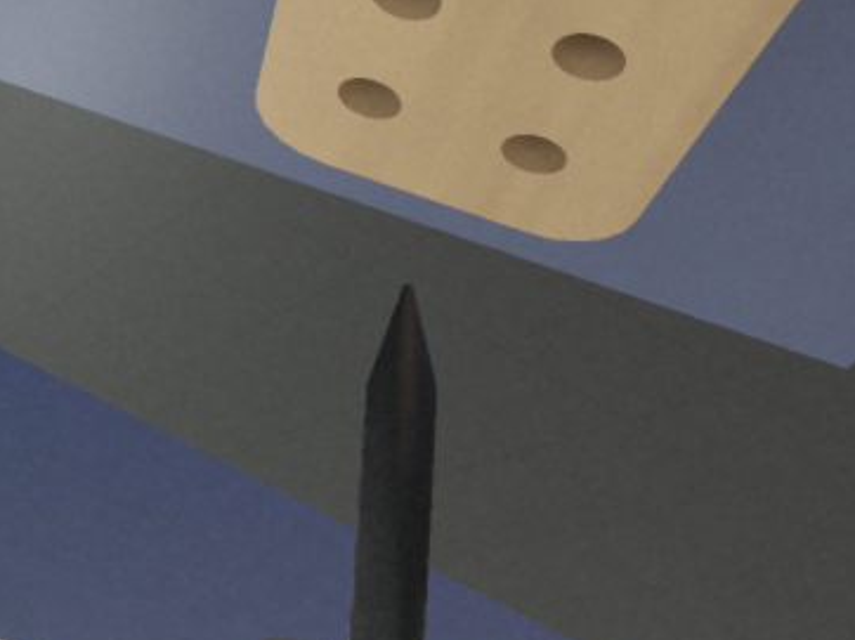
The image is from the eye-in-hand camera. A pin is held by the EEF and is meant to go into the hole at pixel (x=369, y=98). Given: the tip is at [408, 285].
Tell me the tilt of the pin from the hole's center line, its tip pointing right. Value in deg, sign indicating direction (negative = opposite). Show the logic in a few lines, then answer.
Tip at [408, 285]
20 mm back along its center line: [392, 543]
If it were straight, that would be at [340, 522]
The difference has a component of 57.7 px right
At about 13.83 px/mm, that's 57.7 / 13.83 = 4.2 mm
Its rear end leans asin(4.2 / 20) = 12° that way, so its tip points left
Answer: -12

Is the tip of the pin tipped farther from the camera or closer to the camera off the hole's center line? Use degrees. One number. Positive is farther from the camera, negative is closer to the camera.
-8

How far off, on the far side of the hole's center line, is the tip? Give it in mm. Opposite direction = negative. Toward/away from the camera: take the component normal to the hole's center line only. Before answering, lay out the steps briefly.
Tip at [408, 285], hole at [369, 98]
Gap along the axis ≈ 21.3 mm
Pushed straight in, it lands at [467, 79]
Its miss has a component of 47.0 px closer to the camera
Scale that way ≈ 6.4 px/mm
Offset = 47.0 / 6.4 = 7.3 mm
Answer: -7.3
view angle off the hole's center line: 55°
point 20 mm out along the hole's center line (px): [308, 282]
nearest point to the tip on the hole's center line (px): [304, 295]
